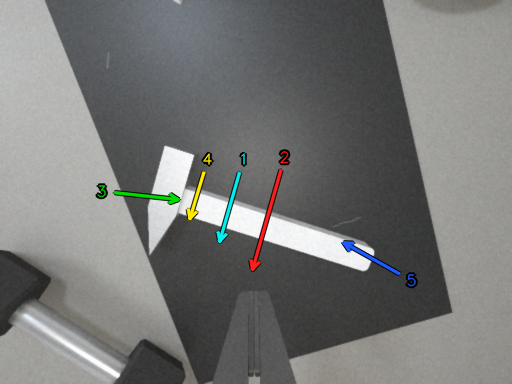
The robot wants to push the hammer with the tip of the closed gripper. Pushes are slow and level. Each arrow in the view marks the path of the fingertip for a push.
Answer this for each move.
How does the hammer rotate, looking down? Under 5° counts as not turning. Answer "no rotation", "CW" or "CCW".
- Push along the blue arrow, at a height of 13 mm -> no rotation
